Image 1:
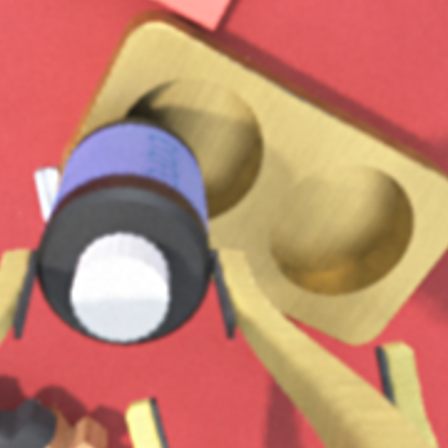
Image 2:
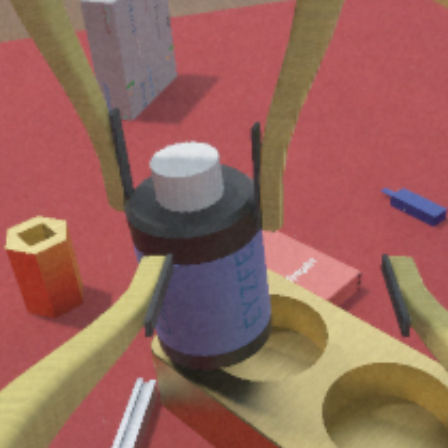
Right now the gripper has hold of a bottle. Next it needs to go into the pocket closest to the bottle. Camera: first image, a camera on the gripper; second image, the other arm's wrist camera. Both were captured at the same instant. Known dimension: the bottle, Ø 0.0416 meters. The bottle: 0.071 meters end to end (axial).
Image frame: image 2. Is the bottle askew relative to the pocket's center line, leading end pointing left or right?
Right
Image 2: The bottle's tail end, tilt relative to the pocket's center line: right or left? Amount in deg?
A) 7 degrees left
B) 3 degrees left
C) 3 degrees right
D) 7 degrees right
B
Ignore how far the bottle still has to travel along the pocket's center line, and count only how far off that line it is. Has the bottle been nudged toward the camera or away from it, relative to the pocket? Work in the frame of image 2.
Toward it
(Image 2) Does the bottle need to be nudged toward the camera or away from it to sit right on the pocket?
Away from it
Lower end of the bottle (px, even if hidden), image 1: (133, 183)
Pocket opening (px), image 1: (188, 154)
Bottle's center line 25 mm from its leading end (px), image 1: (129, 216)
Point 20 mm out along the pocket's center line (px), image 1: (193, 176)
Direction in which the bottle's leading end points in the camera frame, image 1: [0.05, -0.46, 0.88]
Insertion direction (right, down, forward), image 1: [0.00, -0.45, 0.89]
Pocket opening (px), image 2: (266, 334)
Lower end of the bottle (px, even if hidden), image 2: (216, 331)
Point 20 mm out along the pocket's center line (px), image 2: (264, 294)
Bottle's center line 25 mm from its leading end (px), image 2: (206, 278)
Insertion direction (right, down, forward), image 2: [0.02, 0.77, 0.63]
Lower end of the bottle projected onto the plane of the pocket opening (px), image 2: (217, 341)
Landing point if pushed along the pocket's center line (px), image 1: (132, 178)
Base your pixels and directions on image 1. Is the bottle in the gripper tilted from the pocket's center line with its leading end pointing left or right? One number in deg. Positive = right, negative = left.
+3
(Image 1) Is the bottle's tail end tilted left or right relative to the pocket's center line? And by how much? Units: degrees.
Left, 3 degrees
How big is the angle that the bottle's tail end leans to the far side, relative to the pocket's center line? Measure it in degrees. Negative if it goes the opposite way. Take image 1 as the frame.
0
